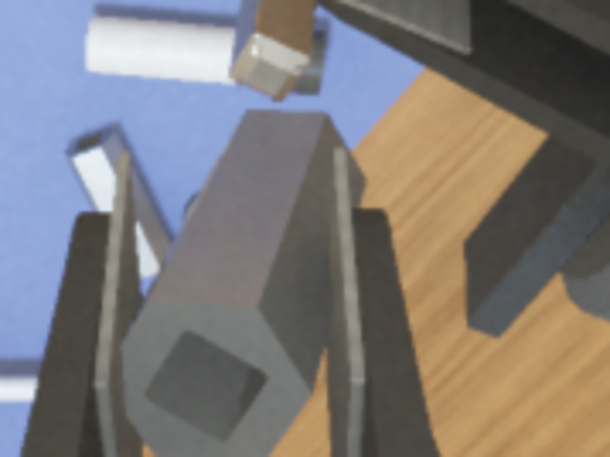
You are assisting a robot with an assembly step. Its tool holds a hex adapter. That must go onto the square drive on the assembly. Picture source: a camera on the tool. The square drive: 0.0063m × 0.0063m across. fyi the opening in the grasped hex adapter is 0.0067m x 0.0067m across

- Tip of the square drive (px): (267, 77)
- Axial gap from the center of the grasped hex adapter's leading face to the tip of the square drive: 10 mm
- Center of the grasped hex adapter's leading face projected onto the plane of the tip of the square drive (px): (296, 105)
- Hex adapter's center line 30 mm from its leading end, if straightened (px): (258, 425)

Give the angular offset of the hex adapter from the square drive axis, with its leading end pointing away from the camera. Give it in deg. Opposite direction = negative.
17.7

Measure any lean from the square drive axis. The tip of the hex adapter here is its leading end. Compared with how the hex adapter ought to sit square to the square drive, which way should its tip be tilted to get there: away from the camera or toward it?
Toward it

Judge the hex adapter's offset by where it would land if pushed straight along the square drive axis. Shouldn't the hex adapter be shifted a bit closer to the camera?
Yes

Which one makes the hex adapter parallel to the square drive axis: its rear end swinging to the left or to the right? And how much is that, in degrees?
Right, 6.2 degrees

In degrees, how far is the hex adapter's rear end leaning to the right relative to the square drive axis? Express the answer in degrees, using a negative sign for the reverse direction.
-6.2

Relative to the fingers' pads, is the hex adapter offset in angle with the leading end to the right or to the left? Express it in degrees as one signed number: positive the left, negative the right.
-10.0
